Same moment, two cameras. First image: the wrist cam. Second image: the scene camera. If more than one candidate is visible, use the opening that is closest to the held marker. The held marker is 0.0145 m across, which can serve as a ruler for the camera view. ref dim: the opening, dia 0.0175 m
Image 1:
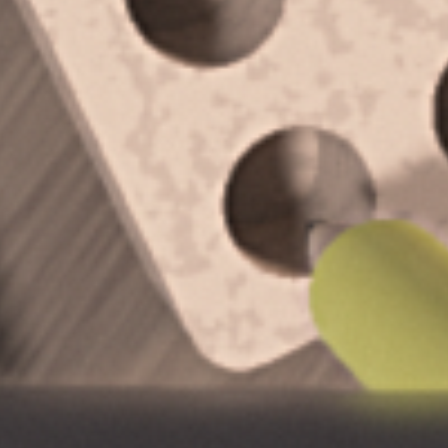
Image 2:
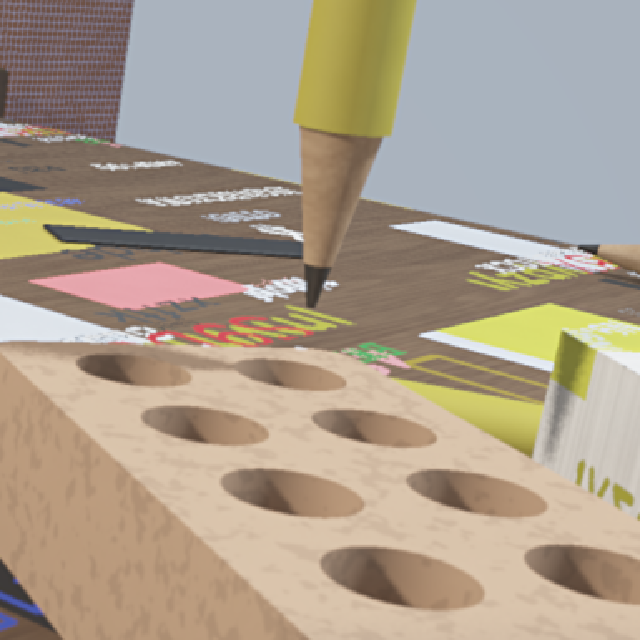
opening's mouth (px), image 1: (300, 203)
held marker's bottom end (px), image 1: (312, 226)
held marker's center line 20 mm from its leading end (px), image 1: (362, 273)
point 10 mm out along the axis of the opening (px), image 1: (322, 224)
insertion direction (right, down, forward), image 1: [-0.38, -0.32, 0.87]
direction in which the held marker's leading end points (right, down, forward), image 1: [-0.38, -0.32, 0.87]
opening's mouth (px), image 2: (289, 374)
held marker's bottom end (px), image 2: (310, 307)
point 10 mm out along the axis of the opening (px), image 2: (300, 311)
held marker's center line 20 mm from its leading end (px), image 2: (333, 176)
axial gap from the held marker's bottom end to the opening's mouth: 10.8 mm
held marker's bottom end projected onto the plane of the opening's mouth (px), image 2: (298, 375)
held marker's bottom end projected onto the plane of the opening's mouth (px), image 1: (288, 203)

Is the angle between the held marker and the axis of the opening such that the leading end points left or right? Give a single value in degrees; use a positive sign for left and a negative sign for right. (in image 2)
0

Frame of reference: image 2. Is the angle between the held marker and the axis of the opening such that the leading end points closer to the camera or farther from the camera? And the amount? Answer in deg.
0°
